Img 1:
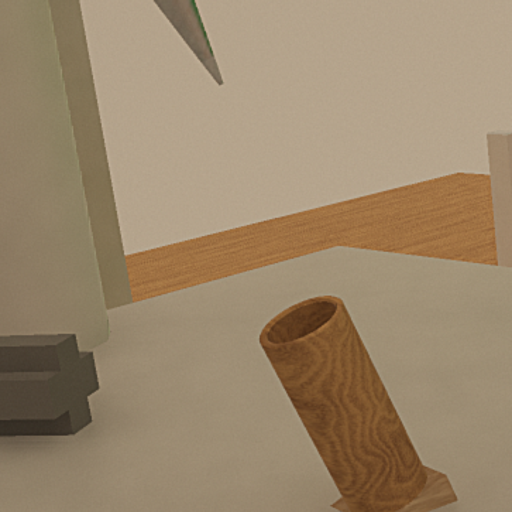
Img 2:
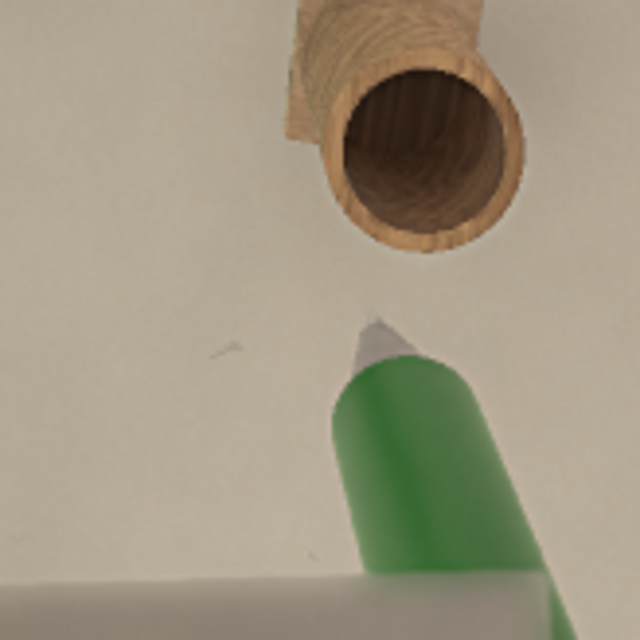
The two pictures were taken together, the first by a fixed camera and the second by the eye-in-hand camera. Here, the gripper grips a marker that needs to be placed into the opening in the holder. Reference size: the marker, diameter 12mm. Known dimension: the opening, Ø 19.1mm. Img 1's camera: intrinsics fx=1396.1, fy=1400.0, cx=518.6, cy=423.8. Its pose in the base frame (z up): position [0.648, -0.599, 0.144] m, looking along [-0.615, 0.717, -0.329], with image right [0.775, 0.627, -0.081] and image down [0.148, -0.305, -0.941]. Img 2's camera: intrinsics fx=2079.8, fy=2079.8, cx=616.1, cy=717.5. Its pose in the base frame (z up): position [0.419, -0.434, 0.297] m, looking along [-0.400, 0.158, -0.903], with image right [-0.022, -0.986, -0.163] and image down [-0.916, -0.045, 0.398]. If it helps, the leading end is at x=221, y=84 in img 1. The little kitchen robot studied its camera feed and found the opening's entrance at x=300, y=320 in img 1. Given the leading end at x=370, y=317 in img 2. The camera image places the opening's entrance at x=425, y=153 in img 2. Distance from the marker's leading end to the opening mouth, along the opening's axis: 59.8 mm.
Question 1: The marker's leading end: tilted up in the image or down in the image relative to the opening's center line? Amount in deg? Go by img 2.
2° up
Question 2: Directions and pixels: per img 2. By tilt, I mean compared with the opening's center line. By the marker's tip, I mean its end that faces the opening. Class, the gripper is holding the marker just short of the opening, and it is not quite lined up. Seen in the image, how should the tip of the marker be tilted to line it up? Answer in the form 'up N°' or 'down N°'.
down 2°
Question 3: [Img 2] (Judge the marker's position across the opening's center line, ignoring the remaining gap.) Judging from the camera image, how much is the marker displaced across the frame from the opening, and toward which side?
11.1 mm toward the left
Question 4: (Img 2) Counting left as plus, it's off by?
11.1 mm
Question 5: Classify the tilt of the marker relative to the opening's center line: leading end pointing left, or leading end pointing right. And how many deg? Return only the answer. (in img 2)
1° left
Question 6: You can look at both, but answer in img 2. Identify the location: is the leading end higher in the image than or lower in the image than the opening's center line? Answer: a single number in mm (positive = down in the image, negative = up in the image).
1.1
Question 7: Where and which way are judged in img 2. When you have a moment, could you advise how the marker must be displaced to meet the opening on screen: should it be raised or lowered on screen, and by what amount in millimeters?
Raised, 1.1 mm
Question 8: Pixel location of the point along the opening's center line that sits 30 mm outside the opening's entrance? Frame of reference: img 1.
x=248, y=217
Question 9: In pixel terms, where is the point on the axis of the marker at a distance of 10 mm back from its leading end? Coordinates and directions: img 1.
x=200, y=45
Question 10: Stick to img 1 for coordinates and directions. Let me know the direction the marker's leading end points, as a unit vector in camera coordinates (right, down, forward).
[0.38, 0.78, 0.50]
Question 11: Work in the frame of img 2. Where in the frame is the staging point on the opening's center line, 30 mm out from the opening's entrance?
x=455, y=218
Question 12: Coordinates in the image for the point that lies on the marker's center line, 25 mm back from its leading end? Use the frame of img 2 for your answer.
x=403, y=417
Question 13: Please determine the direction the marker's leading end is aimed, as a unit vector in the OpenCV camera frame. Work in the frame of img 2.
[-0.21, -0.48, 0.85]
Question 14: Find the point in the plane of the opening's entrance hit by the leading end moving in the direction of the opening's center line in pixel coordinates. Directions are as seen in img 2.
x=329, y=167
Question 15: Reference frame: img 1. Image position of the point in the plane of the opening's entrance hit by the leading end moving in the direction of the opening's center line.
x=326, y=296
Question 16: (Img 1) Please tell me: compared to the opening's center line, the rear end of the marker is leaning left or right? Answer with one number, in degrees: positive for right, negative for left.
-2
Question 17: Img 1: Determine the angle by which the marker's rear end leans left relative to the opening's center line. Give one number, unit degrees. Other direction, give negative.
2
